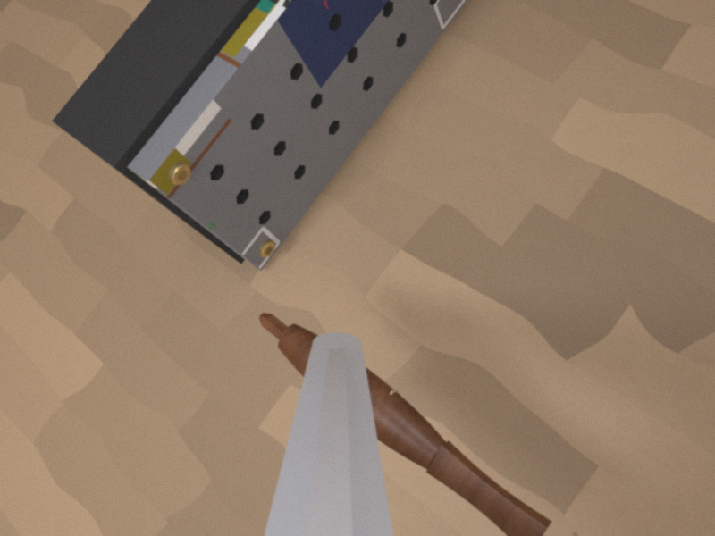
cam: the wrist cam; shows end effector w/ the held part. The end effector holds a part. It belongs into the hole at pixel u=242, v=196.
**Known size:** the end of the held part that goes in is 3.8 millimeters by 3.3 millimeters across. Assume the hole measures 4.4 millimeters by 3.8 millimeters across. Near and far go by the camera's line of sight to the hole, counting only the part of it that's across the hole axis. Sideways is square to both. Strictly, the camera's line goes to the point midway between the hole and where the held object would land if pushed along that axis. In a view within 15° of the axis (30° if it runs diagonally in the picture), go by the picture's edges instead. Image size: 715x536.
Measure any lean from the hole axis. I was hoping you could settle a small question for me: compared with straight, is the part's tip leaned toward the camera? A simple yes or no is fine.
Yes

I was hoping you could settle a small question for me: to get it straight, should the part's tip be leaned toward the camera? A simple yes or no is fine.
No

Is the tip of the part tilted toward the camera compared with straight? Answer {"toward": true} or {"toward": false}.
{"toward": true}

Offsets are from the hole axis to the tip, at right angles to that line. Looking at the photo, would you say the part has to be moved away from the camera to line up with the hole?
Yes

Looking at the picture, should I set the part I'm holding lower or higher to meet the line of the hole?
higher

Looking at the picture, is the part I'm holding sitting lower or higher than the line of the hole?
lower

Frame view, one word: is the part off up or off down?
down
